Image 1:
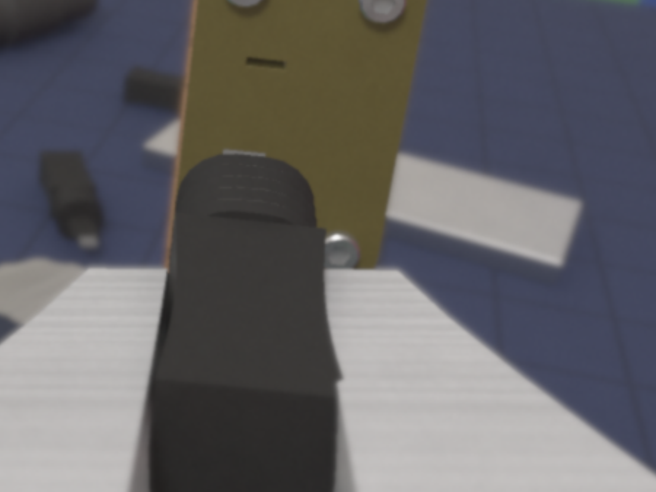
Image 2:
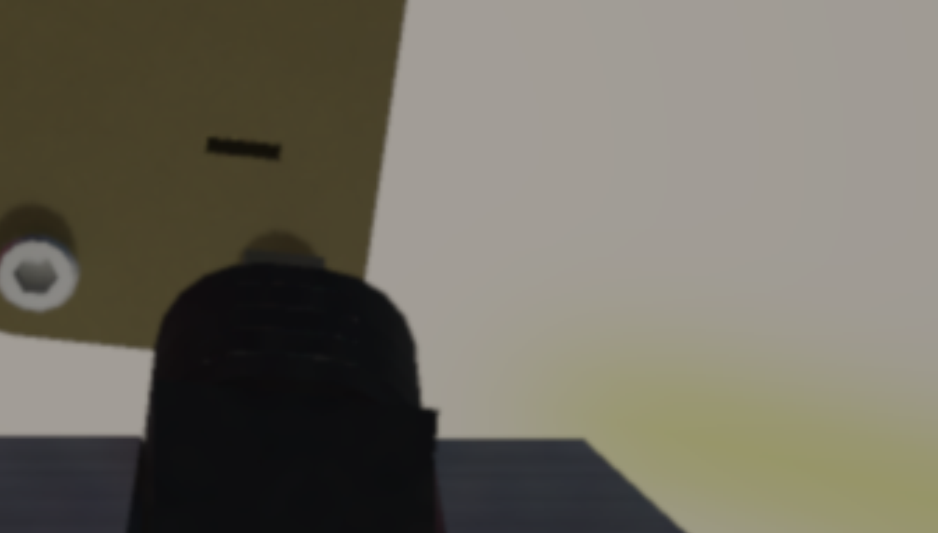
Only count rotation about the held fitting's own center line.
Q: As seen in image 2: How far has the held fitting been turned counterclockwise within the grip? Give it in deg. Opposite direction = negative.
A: -6
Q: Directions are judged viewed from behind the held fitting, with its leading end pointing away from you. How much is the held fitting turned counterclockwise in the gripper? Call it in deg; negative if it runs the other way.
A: -6
